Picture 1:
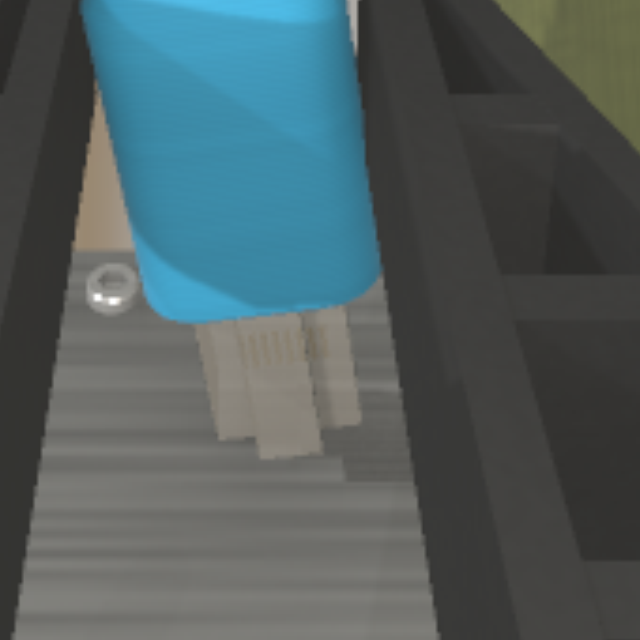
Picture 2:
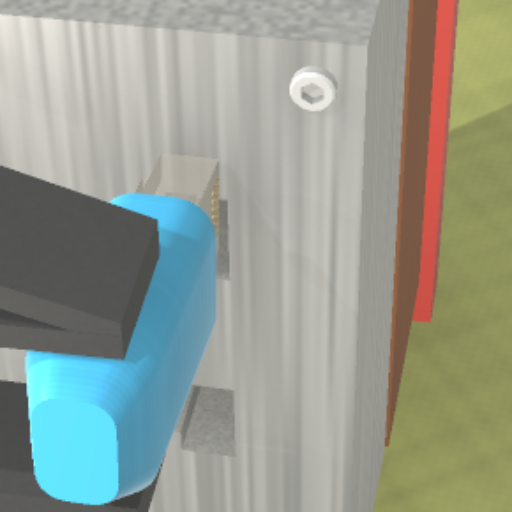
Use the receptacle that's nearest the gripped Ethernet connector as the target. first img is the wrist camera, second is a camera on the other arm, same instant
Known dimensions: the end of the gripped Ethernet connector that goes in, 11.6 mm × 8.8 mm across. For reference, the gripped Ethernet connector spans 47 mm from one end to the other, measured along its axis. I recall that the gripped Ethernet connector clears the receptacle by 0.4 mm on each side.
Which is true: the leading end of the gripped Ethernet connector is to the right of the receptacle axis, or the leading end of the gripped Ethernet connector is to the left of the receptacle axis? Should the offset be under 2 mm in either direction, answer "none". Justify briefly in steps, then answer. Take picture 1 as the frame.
Tip at (288,399), receptacle at (373,417)
Gap along the axis ≈ 2.1 mm
Pushed straight in, it lands at (288,418)
Its miss has a component of 84.8 px left
Scale that way ≈ 12.12 px/mm
Offset = 84.8 / 12.12 = 7.0 mm
So: left

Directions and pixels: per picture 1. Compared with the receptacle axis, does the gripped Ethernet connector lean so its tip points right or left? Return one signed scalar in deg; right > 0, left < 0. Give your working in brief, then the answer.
Tip at (288,399)
30 mm back along its center line: (234,99)
If it were straight, that would be at (295,94)
The difference has a component of 60.6 px left
At about 13.46 px/mm, that's 60.6 / 13.46 = 4.5 mm
Its back end leans asin(4.5 / 30) = 9° that way, so its tip points right
So: 9

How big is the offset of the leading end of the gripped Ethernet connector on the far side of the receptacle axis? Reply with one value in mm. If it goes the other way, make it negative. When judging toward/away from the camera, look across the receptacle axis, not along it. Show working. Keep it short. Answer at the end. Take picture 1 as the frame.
Picture 1: tip at (288,399), receptacle at (373,417)
Picture 2: tip at (190,200), receptacle at (198,237)
Let g be the gap along the axis, d the offset away from picture 1's camera, and s the offset to the right in picture 1
s ≈ -7.0 mm
In picture 1 it looks 0.5 mm out along the axis: 0.66 g + 0.75 d + 0.03 s = 0.5
In picture 2 it looks -2.1 mm across the axis (right is positive): 0.98 d + 0.18 s = -2.1
Solving: g = 2.0 mm, d = -0.9 mm
So: -0.9

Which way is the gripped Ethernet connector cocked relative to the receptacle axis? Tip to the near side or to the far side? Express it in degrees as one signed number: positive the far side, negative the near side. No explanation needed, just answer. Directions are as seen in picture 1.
1

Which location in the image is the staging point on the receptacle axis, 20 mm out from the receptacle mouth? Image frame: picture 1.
(383,224)

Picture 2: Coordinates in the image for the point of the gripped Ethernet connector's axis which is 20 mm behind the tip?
(148,293)

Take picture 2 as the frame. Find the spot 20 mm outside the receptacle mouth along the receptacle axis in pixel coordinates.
(159,352)

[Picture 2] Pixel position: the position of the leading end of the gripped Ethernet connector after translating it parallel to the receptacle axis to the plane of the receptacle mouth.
(194,189)
